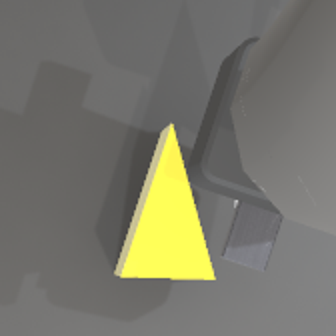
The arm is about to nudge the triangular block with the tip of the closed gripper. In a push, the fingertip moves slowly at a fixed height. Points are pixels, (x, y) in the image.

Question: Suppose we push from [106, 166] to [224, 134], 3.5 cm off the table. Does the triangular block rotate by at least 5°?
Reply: Yes.

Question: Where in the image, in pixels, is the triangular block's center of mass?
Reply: [164, 226]

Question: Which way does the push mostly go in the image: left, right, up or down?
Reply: right
